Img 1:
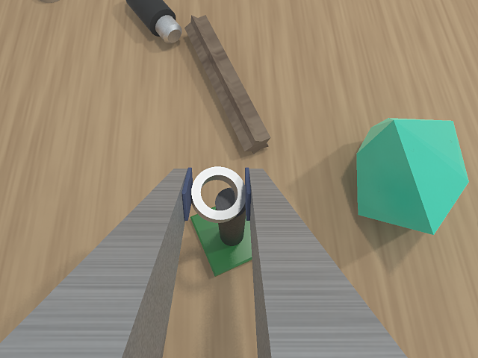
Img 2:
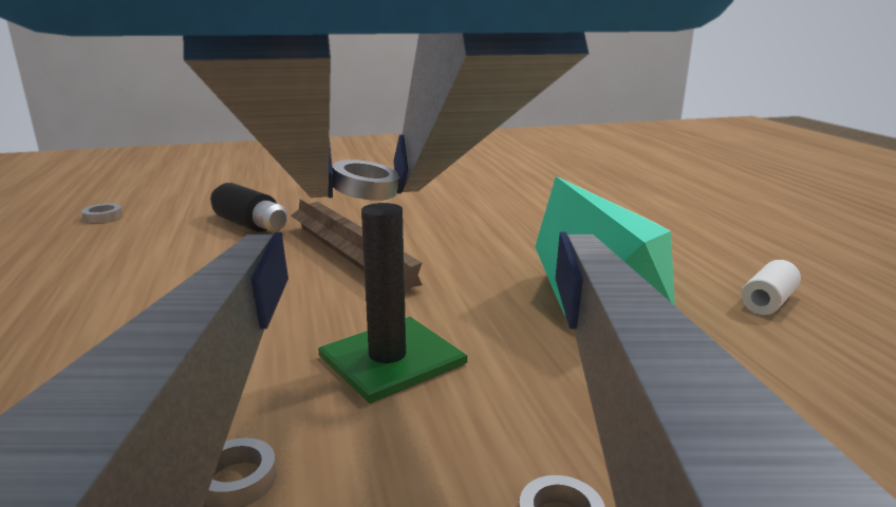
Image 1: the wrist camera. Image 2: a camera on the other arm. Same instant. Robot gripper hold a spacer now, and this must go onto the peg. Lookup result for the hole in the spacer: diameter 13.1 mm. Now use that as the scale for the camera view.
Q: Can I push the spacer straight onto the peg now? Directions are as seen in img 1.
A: Not yet. Swing the spacer's upper end 10.2 degrees to the left and 4.4 degrees further from the camera, pivoting on its bottom. Shift the spacer 5 mm to the right. Then push it straight on.
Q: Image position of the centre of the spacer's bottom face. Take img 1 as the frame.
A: (217, 196)
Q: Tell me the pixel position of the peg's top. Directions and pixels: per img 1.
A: (231, 202)
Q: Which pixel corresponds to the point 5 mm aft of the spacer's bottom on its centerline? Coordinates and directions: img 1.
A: (219, 192)
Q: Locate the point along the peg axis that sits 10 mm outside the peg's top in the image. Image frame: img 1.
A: (231, 193)
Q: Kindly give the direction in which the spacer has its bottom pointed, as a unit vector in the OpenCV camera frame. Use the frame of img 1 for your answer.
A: [-0.18, 0.33, 0.93]
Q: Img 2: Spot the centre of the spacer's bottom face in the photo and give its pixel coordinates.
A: (364, 188)
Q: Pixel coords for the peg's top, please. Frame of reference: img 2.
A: (381, 209)
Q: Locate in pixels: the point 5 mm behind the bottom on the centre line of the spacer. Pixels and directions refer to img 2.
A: (366, 172)
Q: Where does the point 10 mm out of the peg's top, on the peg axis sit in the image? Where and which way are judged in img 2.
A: (380, 176)
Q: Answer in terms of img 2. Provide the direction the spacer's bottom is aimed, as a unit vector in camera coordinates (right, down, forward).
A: [-0.19, 0.90, 0.39]
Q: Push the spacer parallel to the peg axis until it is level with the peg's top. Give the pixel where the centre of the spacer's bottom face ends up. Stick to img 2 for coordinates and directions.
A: (365, 210)
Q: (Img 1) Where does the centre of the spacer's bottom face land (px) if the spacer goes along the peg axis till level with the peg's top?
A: (218, 203)
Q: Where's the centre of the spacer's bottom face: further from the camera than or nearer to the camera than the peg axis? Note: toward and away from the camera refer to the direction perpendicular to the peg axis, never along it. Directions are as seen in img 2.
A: nearer
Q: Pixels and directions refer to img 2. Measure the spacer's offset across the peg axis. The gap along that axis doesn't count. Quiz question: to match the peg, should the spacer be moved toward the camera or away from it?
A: Away from it
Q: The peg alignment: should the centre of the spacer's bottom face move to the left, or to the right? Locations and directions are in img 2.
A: right
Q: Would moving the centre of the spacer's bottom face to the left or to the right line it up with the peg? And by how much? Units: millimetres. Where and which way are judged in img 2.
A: 5 mm right
